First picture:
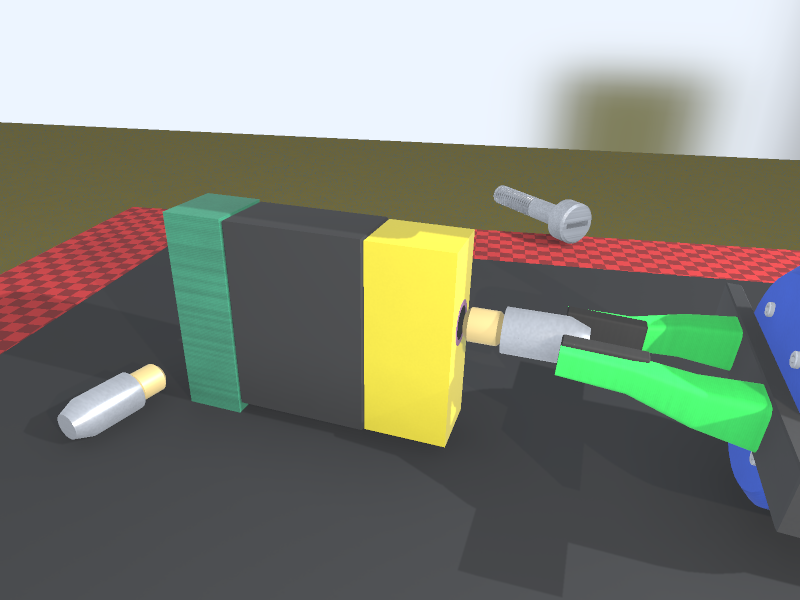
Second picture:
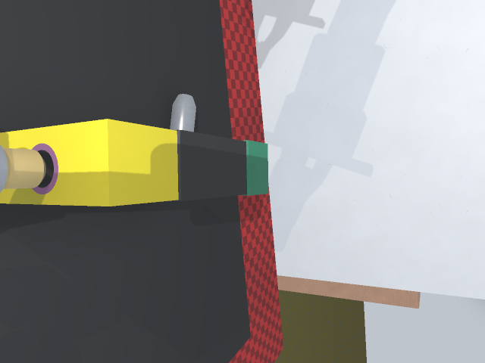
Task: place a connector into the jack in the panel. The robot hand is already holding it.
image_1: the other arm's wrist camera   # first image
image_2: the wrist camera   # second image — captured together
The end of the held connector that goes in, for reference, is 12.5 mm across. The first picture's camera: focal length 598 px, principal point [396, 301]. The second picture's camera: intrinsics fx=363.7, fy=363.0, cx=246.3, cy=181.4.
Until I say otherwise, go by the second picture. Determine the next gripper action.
It's lined up and straight, so push it straight in.
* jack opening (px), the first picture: [461, 322]
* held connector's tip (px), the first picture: [465, 323]
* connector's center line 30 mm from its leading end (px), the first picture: [550, 337]
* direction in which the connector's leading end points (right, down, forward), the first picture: [-0.95, -0.15, 0.28]
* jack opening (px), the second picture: [41, 168]
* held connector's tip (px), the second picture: [37, 168]
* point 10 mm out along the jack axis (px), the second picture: [10, 168]
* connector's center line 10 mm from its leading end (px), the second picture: [5, 168]
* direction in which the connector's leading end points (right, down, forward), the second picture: [0.47, -0.02, 0.88]
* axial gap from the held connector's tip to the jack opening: 1.4 mm
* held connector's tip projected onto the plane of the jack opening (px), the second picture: [41, 168]
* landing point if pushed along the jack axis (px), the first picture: [461, 322]
